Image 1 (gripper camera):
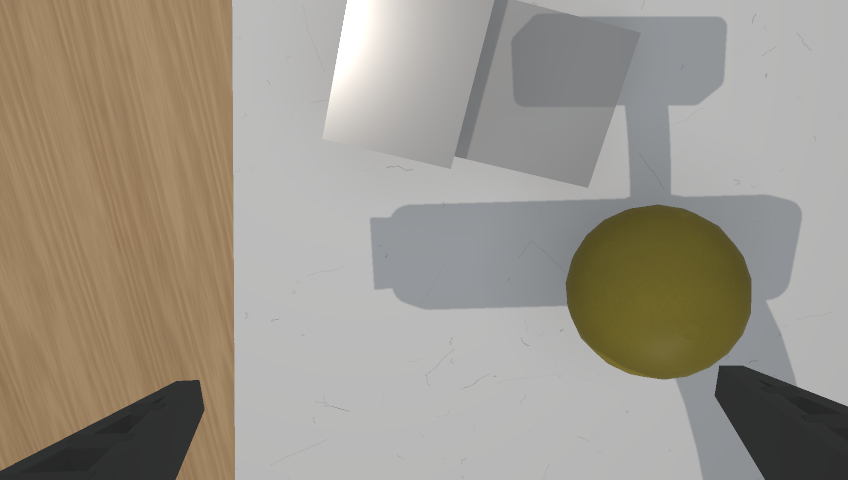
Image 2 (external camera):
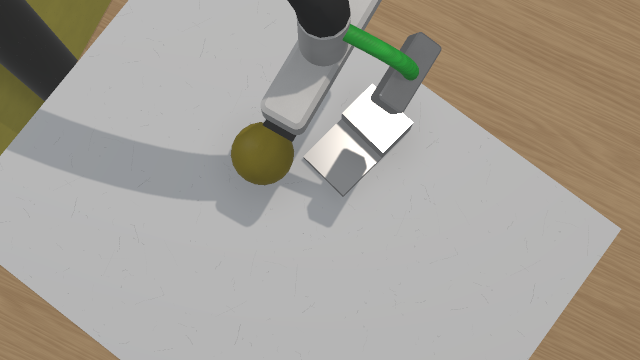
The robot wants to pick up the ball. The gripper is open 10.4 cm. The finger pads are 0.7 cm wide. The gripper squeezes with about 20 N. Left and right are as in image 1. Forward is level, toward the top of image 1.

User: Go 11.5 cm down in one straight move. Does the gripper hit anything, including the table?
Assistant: Yes.
